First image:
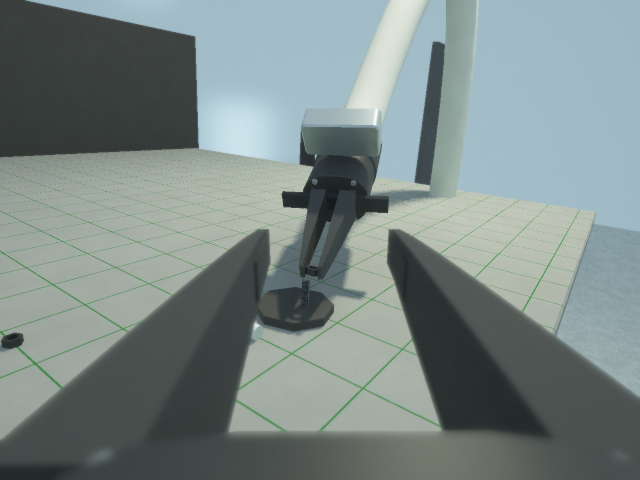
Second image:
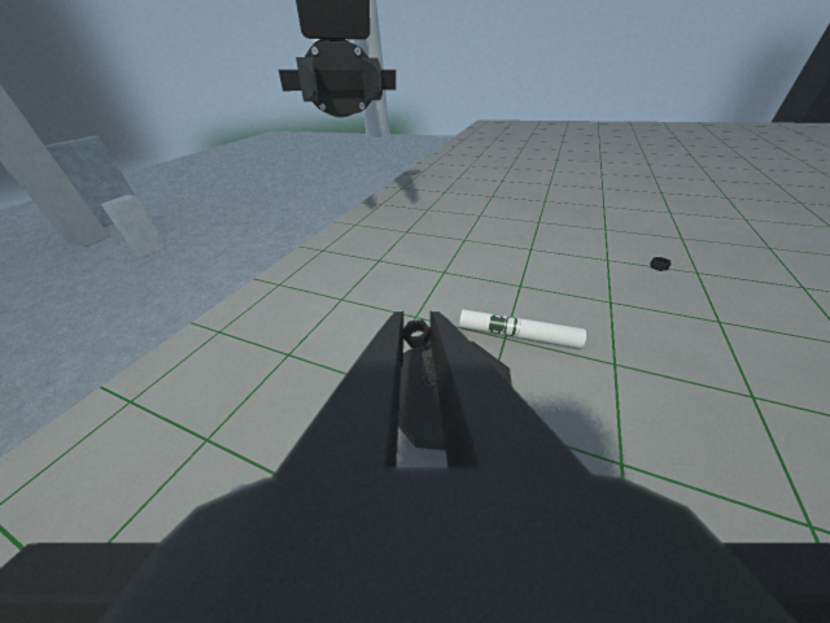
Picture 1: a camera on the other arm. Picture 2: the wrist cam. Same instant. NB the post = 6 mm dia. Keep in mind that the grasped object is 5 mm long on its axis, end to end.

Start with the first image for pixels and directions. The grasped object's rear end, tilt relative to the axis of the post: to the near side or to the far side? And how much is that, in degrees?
far side, 5 deg
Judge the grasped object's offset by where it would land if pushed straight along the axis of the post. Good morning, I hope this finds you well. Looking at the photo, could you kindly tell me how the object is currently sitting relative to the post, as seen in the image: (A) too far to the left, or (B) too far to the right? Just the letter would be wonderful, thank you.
B
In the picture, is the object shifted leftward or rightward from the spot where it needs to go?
It's shifted rightward.
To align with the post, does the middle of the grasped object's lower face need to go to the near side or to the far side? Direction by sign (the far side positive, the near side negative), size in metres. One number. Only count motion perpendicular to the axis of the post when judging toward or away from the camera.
+0.002
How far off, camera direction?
2 mm too close to the camera.
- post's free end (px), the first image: [306, 279]
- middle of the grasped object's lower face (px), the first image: [311, 274]
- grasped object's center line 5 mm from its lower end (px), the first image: [313, 267]
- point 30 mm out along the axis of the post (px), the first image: [308, 240]
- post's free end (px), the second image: [429, 350]
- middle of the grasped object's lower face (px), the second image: [417, 338]
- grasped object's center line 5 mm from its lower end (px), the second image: [415, 329]
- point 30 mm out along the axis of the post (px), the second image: [428, 288]
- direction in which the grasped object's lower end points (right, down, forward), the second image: [0.17, 0.67, 0.73]
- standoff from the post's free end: 0.006 m
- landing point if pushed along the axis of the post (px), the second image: [418, 348]
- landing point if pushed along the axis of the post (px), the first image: [311, 281]
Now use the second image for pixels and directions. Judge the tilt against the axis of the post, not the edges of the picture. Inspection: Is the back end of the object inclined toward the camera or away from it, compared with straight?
The back end is inclined 7° toward the camera.
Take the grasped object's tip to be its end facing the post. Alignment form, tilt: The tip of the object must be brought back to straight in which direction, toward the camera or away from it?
The tip must be brought back 7° toward the camera.
